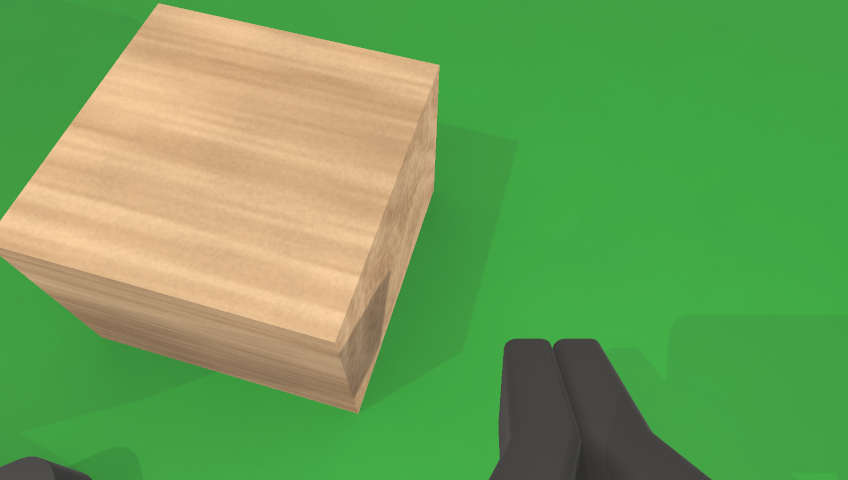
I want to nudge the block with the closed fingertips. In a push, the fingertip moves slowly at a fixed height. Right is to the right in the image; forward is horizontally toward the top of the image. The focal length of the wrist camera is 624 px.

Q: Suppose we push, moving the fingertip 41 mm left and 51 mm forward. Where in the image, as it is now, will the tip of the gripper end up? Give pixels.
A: [336, 158]

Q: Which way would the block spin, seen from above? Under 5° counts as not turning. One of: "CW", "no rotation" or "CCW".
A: CCW
